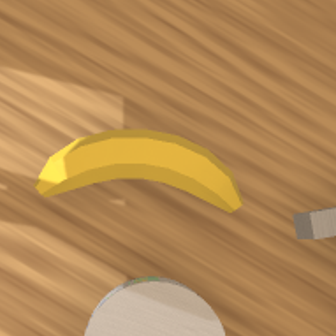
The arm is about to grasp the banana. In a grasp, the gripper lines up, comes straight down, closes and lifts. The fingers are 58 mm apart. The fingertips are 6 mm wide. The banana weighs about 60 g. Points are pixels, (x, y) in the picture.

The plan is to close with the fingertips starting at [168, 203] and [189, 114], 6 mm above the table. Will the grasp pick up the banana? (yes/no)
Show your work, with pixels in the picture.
Way in: clear.
The fingers overlap it by 21 mm from their tips.
Width at the pads: 30 mm
Once gripped, the pads press on it about 5° from head-on.
Weight: about 60 g
Center of mass: [141, 164], 23 mm horizontally from the middle of where it's gripped
The pads can hold that.
Answer: yes
